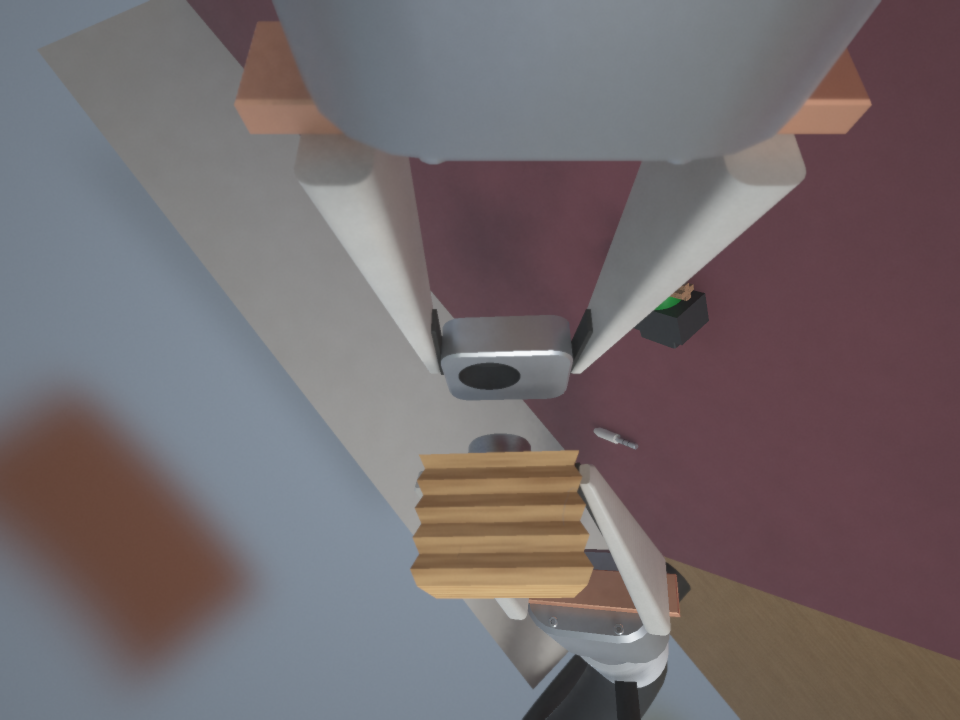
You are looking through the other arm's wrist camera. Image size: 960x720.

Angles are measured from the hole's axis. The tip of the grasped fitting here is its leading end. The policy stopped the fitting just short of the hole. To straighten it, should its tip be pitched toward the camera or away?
Its tip should be pitched toward the camera.

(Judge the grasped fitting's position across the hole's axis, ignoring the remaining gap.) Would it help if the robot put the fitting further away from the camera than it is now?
No

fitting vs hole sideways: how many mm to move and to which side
3.6 mm, left

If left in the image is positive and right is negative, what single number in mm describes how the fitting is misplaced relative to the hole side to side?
-3.6 mm
